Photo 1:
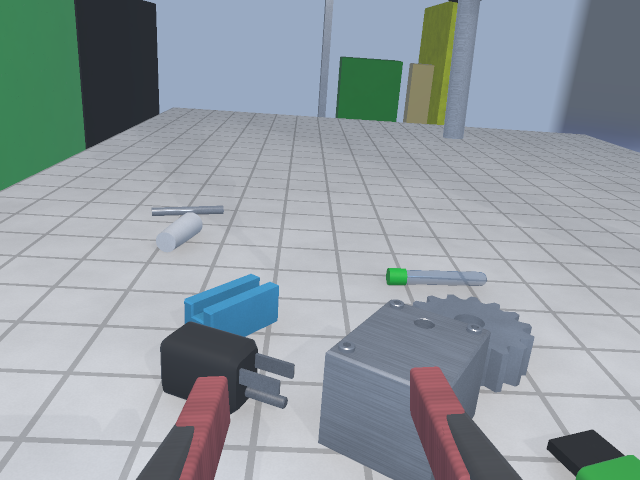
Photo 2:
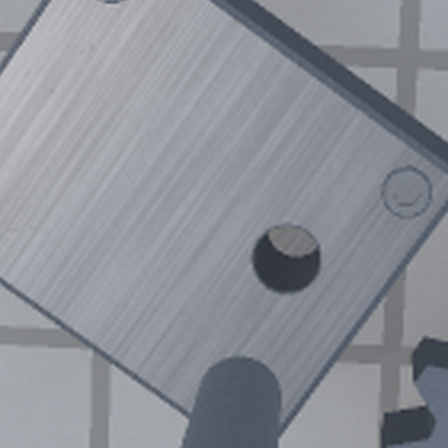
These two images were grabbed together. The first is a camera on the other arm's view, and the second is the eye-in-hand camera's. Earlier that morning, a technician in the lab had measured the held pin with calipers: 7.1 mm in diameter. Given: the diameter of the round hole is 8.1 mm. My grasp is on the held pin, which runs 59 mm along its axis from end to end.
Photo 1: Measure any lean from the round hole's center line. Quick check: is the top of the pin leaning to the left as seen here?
Yes.
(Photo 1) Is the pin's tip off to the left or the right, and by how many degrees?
The right, 2°
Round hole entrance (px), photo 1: (424, 323)
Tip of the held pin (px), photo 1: (452, 137)
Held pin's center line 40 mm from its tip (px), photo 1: (467, 15)
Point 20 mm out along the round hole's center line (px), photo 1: (431, 277)
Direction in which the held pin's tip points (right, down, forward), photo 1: [-0.04, 0.95, 0.31]
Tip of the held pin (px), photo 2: (239, 397)
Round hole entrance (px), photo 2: (286, 259)
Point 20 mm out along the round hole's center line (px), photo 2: (278, 287)
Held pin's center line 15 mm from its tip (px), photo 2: (232, 437)
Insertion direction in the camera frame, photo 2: [0.07, -0.20, 0.98]
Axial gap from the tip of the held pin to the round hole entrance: 74.5 mm
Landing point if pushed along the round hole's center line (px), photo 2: (281, 260)
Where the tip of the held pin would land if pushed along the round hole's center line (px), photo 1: (424, 324)
